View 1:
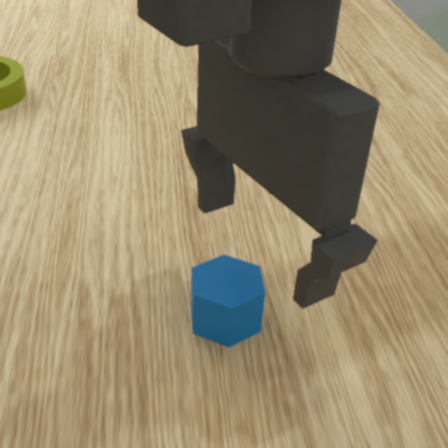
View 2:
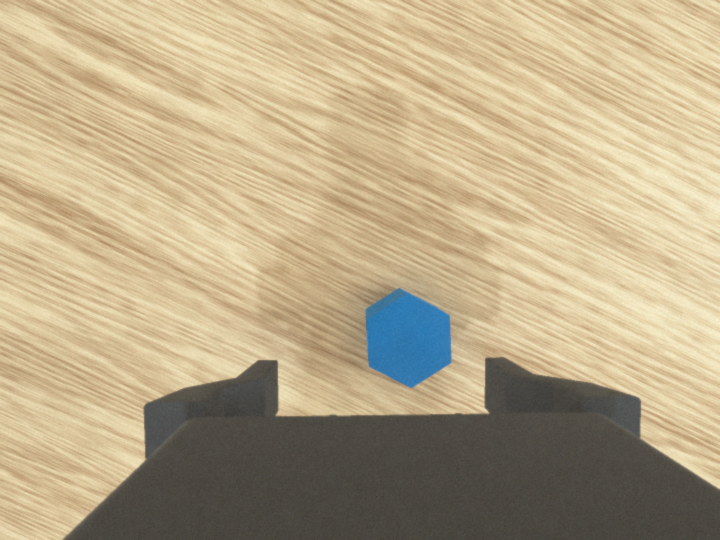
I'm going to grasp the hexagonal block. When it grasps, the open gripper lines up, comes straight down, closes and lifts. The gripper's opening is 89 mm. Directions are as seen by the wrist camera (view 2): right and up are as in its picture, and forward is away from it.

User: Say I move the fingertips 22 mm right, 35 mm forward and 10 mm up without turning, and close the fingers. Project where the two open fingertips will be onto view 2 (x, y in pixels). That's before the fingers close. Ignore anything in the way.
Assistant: (335, 344) and (500, 342)

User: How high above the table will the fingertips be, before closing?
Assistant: 34 mm

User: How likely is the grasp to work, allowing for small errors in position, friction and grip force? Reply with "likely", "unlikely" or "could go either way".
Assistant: could go either way

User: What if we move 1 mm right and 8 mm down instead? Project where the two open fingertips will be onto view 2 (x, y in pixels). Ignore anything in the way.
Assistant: (280, 403) and (487, 400)

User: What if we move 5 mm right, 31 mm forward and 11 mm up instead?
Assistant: (301, 344) and (470, 342)

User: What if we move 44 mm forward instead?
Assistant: (297, 358) and (455, 356)

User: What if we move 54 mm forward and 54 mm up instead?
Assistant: (300, 263) and (450, 261)

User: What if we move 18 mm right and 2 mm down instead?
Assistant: (320, 390) and (526, 387)

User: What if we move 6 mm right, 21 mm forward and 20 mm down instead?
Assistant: (301, 412) and (481, 410)
